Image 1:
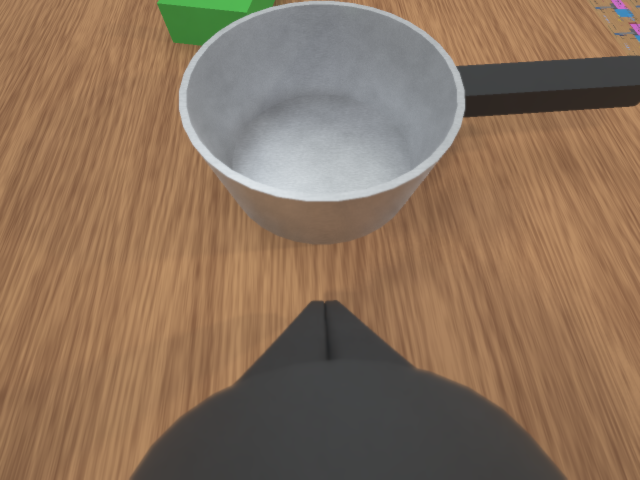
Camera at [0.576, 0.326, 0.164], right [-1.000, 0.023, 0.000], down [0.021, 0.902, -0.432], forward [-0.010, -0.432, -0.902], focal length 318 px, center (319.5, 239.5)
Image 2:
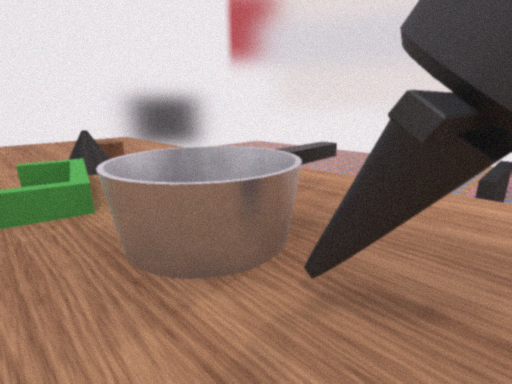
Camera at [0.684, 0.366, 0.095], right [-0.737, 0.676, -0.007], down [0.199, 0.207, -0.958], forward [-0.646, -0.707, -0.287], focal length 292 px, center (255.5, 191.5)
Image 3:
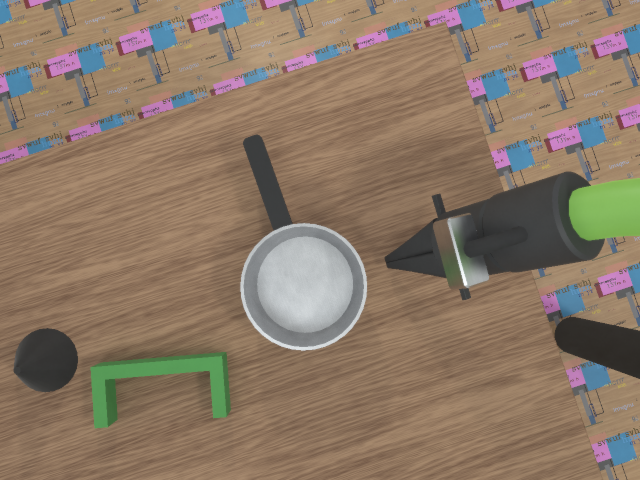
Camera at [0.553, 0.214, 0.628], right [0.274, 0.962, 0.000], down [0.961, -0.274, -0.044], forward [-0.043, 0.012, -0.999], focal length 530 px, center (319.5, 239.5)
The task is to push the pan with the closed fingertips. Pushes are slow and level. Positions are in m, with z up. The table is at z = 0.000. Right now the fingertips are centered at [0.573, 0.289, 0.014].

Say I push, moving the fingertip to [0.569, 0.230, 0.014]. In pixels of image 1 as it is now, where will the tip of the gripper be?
[329, 200]

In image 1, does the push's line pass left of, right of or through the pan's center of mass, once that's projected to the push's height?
Through it

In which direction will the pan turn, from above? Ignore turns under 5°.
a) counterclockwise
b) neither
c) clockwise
b

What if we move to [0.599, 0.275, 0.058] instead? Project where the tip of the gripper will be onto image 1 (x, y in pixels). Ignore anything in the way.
[255, 240]
